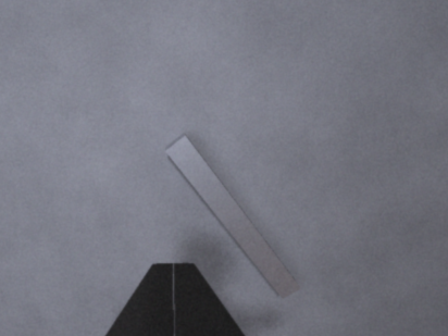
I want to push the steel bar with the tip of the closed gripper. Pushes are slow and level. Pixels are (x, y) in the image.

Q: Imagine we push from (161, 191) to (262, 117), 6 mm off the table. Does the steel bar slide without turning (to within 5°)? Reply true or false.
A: false
